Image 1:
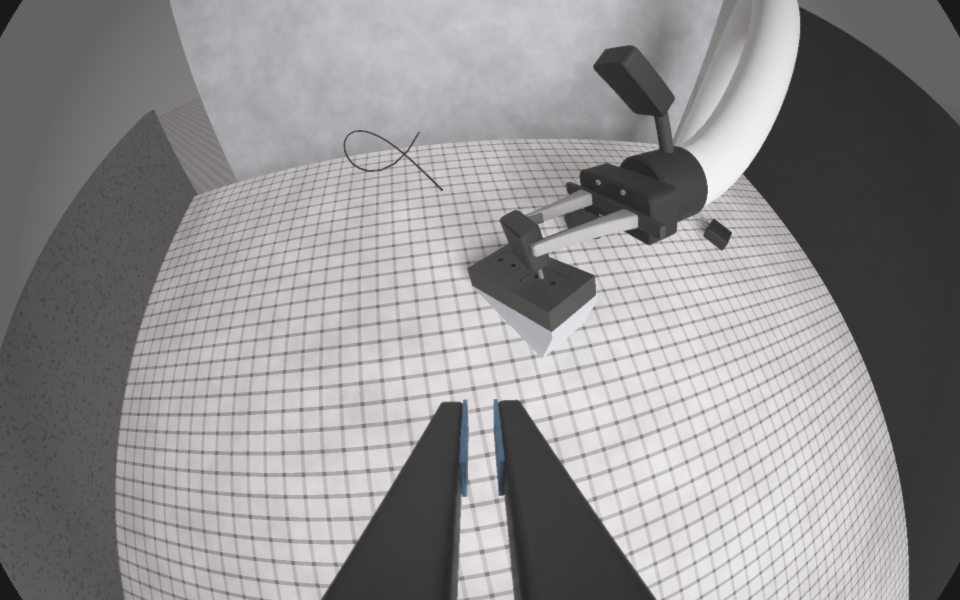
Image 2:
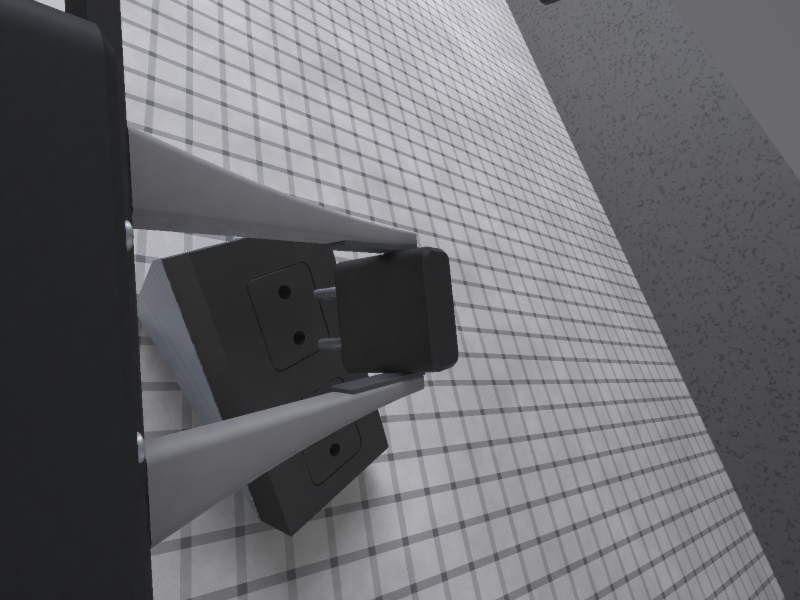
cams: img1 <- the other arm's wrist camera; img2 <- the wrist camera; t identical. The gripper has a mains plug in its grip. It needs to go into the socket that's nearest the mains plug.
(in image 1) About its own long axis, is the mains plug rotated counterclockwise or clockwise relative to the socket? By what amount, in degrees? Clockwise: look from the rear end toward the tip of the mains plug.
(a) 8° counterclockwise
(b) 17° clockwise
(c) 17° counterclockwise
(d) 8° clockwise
b
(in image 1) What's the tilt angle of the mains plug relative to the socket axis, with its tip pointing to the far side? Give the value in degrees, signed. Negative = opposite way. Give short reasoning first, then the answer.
If it were straight, the mains plug would be seen about 57° from end-on
It's seen about 50° from end-on
Its rear end leans 57 - 50 = 7° to the near side, so its tip points to the far side
Final answer: 7
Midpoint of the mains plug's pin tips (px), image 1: [536, 272]
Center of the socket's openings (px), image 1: [544, 279]
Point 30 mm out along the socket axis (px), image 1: [539, 249]
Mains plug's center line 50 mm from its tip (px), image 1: [519, 225]
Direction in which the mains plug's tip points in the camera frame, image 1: [0.36, 0.67, 0.64]
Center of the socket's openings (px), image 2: [292, 315]
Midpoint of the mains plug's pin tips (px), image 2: [318, 320]
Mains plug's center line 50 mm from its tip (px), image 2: [434, 308]
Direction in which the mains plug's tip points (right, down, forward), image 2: [-0.85, 0.10, 0.51]
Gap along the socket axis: 8.9 mm
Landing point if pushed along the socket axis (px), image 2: [304, 320]
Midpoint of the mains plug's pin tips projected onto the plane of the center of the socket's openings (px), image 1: [537, 280]
